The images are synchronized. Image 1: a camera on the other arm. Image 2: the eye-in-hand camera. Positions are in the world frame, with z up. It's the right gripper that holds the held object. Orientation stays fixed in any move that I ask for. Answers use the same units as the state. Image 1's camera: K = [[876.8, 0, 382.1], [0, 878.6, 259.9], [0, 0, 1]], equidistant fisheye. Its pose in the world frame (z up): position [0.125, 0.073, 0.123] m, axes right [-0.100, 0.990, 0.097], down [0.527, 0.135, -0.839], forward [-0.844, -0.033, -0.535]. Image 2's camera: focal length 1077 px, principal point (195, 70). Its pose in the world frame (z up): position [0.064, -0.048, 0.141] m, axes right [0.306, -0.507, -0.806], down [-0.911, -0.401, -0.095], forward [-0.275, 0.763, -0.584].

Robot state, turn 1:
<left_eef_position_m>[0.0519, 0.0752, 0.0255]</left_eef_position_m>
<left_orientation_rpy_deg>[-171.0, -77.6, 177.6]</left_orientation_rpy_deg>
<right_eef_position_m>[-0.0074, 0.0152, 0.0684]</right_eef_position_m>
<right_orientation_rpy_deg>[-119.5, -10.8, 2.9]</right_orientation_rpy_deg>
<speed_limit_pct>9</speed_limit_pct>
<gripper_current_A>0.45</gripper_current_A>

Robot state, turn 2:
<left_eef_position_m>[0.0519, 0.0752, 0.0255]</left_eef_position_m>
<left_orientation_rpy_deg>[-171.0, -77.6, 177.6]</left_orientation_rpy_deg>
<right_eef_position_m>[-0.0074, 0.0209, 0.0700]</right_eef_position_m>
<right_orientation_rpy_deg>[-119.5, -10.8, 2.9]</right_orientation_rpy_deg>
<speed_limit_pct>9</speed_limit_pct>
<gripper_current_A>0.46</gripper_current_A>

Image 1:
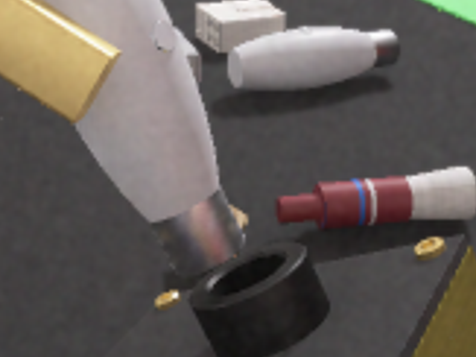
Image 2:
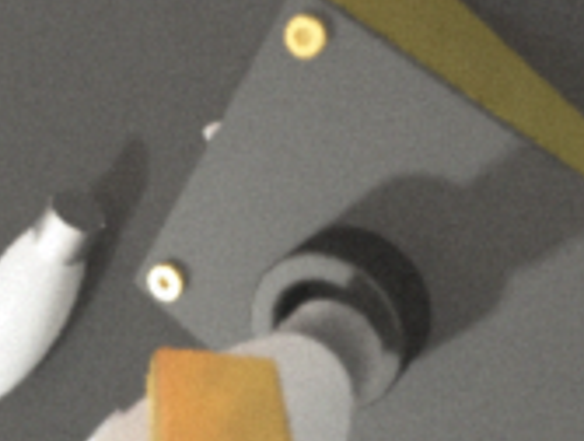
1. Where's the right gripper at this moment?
[-0.0074, 0.0209, 0.0700]
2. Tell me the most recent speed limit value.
9%
